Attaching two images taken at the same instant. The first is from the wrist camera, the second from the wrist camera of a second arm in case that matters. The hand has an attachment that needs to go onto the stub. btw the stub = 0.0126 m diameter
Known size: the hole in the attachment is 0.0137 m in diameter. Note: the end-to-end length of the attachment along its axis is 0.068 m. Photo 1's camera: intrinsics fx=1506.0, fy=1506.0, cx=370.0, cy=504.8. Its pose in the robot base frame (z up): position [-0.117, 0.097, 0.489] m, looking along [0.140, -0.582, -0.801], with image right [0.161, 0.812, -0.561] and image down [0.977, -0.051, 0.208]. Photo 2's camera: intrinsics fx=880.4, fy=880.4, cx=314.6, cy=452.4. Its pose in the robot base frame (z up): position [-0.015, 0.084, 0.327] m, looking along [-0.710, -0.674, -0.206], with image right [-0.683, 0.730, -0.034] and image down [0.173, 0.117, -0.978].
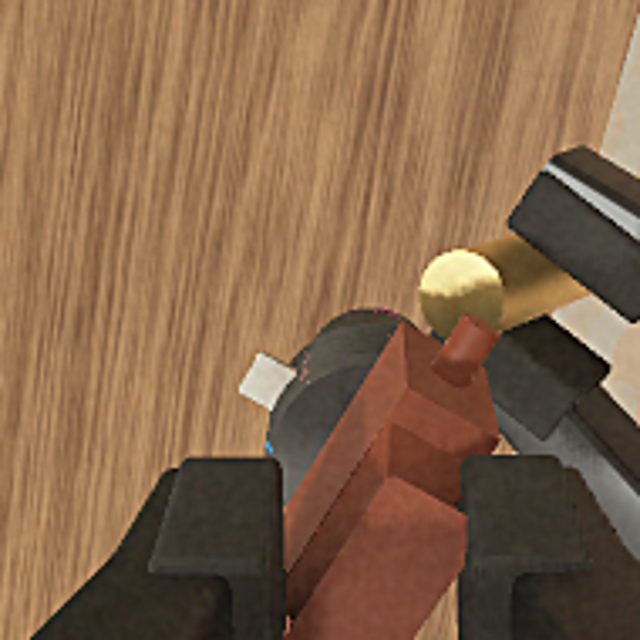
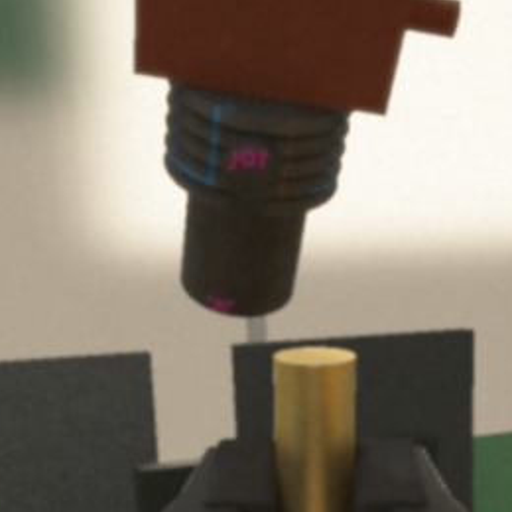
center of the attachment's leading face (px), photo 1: (370, 369)
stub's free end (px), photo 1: (461, 298)
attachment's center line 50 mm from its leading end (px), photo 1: (371, 524)
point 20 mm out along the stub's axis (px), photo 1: (394, 321)
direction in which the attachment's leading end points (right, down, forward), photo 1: [0.00, -0.40, 0.92]
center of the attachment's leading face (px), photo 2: (237, 284)
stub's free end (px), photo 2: (314, 355)
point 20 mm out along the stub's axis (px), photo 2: (314, 222)
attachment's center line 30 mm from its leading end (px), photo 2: (261, 91)
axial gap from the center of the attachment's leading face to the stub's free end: 10.8 mm
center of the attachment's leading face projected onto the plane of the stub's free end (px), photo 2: (239, 353)
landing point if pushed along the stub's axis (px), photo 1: (406, 355)

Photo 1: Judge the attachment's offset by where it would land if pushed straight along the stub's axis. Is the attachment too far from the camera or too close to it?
Too far from the camera, by 11.0 mm.

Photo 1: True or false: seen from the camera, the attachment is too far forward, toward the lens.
False

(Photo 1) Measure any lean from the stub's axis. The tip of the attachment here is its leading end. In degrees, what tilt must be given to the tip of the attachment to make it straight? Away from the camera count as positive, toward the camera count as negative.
-24°

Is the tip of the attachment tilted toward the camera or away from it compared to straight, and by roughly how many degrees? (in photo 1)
Away from the camera, 24°

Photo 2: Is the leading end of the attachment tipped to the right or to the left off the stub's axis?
left
